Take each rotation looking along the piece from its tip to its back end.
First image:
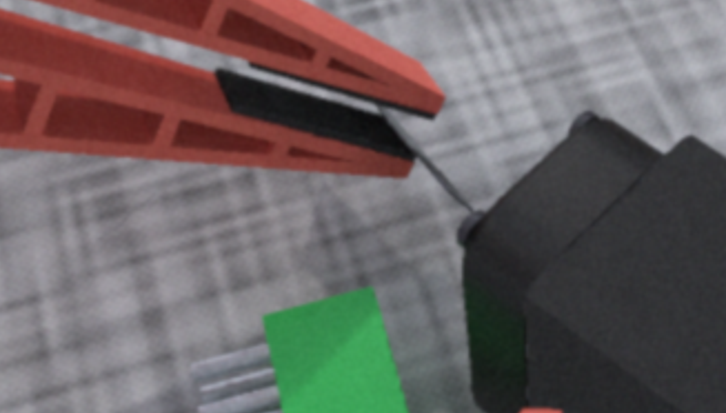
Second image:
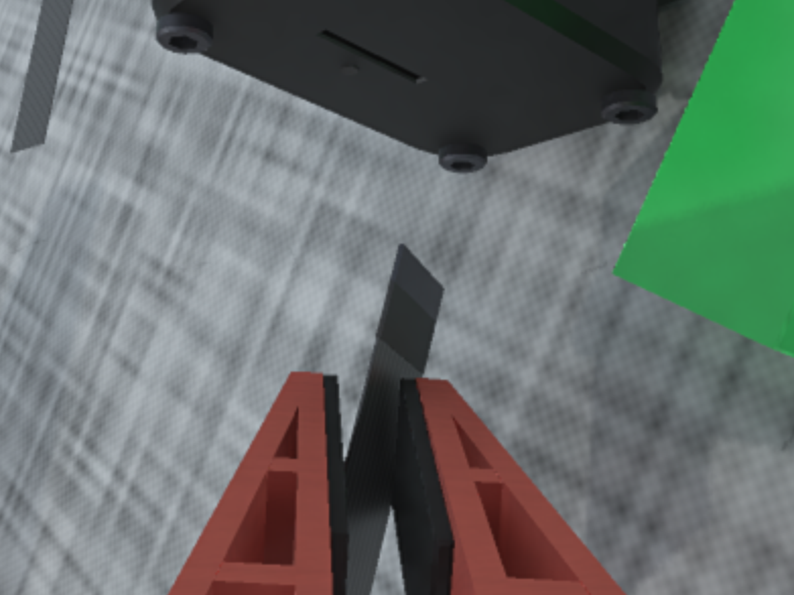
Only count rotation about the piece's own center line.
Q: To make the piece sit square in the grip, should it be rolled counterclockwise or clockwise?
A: counterclockwise
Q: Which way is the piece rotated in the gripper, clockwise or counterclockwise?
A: clockwise
